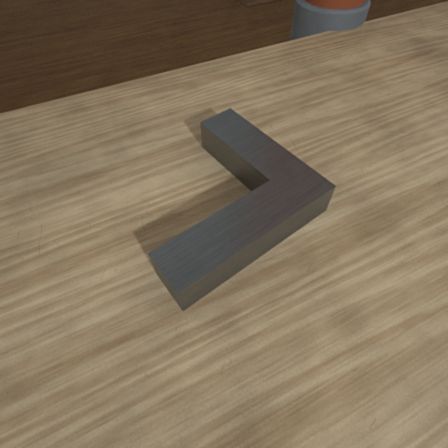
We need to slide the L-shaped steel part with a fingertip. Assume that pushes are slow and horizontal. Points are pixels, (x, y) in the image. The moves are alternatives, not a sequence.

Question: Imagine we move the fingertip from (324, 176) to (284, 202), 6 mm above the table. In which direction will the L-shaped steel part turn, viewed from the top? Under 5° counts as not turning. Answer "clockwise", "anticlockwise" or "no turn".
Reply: clockwise

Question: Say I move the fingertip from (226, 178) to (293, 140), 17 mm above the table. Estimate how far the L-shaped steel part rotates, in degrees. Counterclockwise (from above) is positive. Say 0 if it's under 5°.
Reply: -21

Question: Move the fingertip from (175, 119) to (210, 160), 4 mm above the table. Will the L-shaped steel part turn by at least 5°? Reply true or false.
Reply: false

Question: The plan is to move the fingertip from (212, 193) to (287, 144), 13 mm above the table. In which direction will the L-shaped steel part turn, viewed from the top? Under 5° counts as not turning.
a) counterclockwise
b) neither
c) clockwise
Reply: c

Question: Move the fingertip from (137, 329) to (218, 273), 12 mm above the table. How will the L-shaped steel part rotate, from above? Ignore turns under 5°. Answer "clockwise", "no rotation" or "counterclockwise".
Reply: counterclockwise

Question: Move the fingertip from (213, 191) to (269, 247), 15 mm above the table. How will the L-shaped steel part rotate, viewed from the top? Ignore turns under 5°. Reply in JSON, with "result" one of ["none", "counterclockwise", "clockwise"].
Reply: {"result": "counterclockwise"}

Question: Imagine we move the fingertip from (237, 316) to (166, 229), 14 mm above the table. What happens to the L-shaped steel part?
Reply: It slides, and turns clockwise by about 25° (seen from above).

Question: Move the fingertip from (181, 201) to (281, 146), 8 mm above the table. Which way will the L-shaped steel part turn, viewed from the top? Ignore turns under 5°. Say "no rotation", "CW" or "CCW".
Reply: CW

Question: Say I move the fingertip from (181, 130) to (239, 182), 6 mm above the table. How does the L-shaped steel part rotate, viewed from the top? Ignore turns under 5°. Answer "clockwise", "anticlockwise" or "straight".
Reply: straight

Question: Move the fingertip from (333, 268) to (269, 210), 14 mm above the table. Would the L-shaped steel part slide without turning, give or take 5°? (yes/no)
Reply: yes

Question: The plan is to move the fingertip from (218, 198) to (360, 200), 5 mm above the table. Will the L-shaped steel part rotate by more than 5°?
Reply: Yes.

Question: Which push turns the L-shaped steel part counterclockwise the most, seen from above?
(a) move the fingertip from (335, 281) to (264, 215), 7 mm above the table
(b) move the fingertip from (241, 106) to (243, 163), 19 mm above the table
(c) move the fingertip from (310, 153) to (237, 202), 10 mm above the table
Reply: (b)

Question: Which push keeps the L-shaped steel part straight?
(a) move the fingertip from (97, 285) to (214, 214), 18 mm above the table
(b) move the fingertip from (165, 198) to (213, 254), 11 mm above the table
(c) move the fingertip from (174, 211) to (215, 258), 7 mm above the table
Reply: (a)
